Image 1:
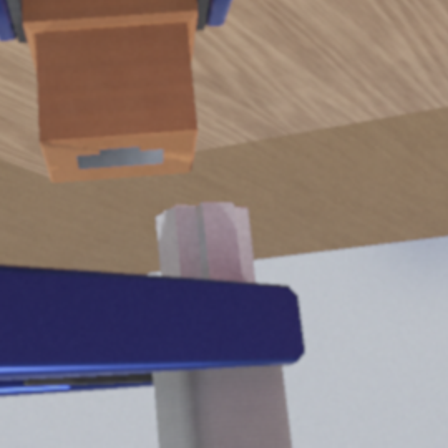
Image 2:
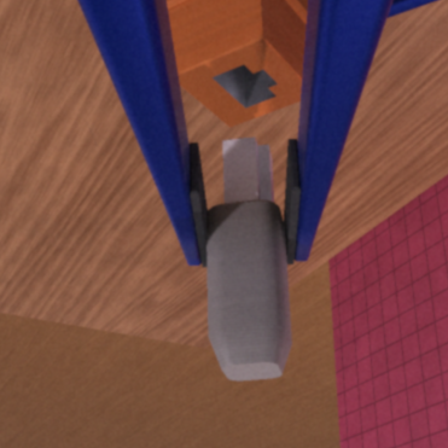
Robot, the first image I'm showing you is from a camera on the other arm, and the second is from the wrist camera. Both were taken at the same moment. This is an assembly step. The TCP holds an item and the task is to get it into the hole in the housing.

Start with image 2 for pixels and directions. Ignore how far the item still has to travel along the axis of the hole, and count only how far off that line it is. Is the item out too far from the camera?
Yes
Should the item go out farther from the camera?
No
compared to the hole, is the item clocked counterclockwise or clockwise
clockwise
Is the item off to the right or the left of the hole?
It's off to the left.
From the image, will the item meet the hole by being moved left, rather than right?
No
